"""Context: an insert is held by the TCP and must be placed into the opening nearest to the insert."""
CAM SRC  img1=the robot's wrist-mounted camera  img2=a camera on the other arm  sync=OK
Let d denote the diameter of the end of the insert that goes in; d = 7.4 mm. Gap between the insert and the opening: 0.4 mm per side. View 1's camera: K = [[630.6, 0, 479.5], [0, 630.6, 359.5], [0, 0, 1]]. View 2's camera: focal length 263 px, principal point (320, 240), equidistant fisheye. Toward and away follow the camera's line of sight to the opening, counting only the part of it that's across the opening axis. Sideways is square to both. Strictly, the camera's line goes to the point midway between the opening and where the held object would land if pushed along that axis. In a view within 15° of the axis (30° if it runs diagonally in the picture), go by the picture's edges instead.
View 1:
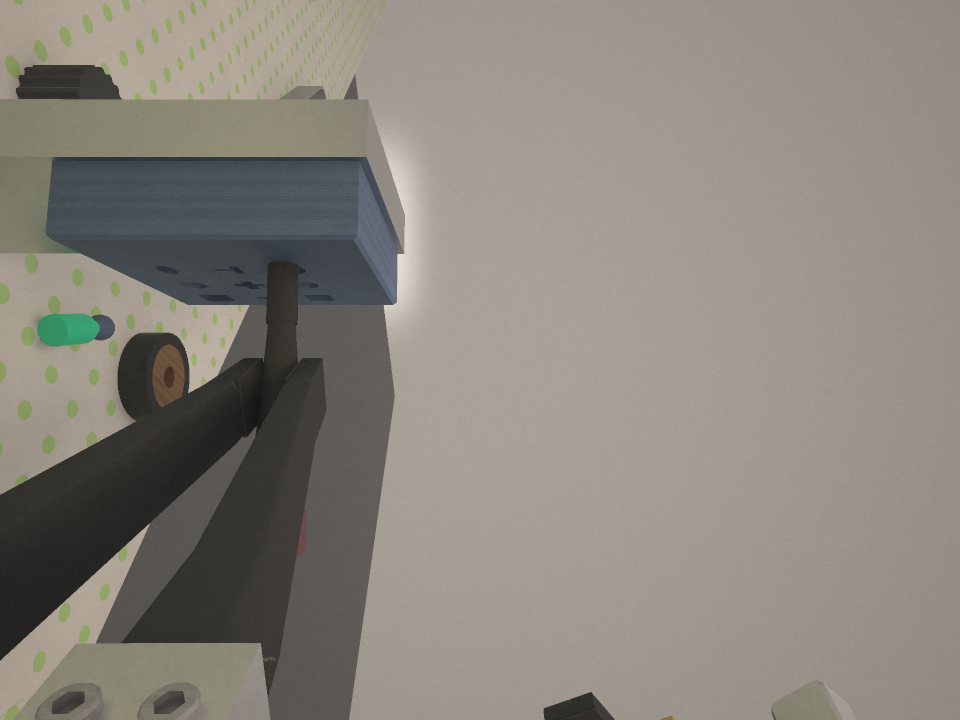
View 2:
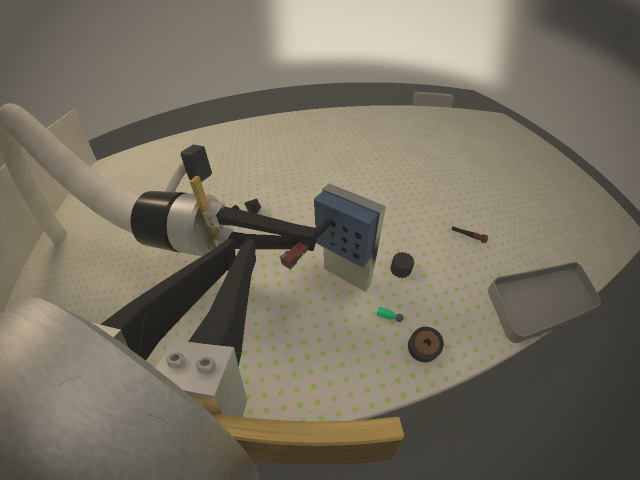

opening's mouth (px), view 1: (289, 270)
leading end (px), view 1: (283, 265)
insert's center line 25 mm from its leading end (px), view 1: (280, 365)
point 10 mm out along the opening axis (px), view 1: (287, 308)
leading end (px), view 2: (328, 222)
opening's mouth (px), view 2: (332, 223)
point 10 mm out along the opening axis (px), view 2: (327, 229)
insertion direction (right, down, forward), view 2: [0.60, -0.59, 0.55]
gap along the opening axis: 0.2 mm
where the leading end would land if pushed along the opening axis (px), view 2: (328, 222)
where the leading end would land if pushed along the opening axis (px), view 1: (283, 264)

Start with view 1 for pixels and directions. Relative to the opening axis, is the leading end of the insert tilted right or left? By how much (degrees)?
left, 1°

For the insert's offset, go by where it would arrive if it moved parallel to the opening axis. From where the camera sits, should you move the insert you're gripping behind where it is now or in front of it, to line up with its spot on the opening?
Behind

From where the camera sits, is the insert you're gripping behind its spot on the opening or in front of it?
In front

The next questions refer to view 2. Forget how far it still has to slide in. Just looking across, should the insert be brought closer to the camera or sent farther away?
closer

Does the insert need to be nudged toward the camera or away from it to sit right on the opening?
Toward it
